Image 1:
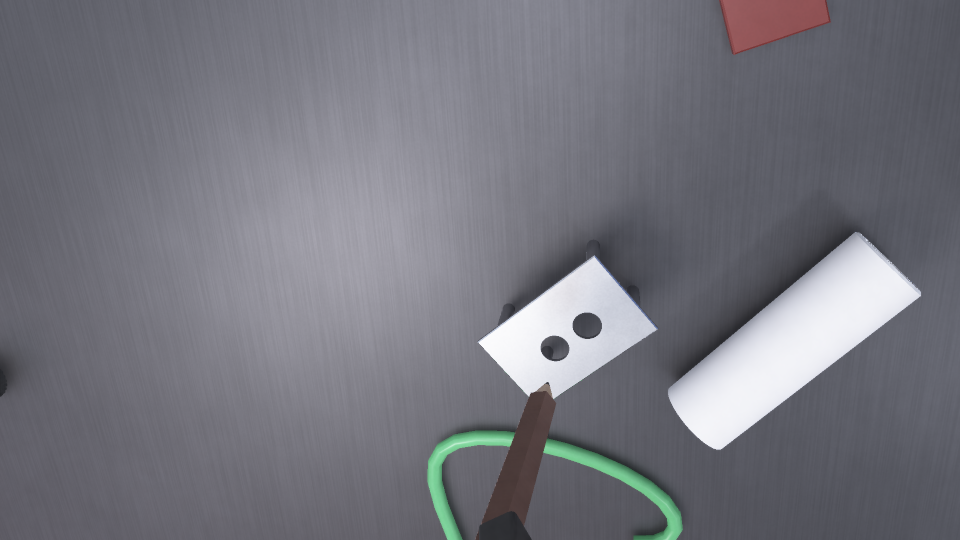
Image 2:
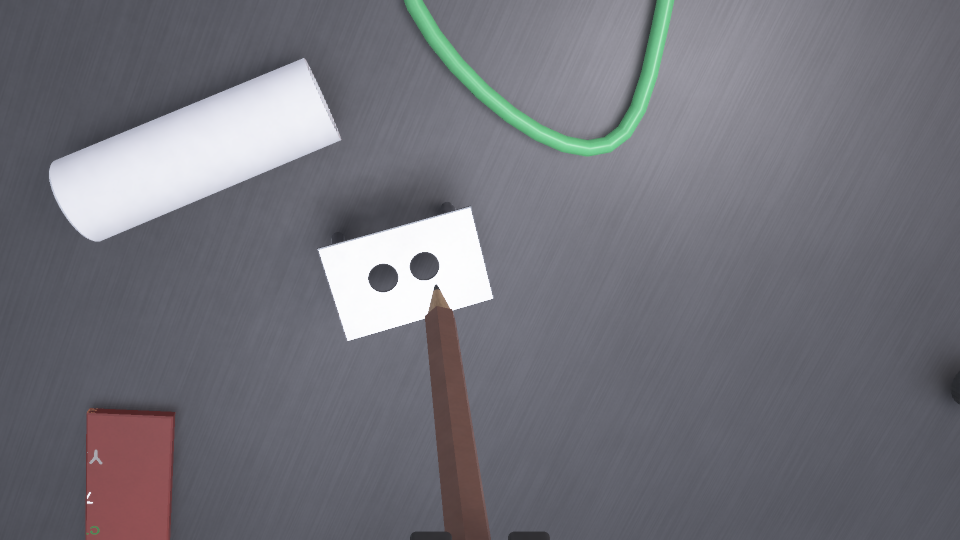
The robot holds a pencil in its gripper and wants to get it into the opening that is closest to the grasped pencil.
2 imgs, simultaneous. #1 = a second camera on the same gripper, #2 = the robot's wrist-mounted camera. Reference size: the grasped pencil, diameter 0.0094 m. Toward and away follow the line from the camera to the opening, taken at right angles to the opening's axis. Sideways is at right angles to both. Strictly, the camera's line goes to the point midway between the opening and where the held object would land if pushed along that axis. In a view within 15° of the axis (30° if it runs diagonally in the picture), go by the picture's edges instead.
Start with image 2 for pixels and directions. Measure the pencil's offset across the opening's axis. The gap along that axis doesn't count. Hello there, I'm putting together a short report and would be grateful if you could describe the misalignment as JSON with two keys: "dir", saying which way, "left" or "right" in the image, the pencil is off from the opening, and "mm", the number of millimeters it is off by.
{"dir": "right", "mm": 1.1}
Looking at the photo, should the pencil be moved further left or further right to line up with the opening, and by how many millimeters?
Further left, 1.1 mm
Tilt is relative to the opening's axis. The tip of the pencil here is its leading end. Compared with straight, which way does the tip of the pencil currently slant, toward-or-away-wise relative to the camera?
Toward the camera
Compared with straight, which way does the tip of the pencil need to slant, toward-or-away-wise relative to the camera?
Away from the camera
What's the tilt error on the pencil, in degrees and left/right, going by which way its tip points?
7° right
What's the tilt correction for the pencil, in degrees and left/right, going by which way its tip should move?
7° left
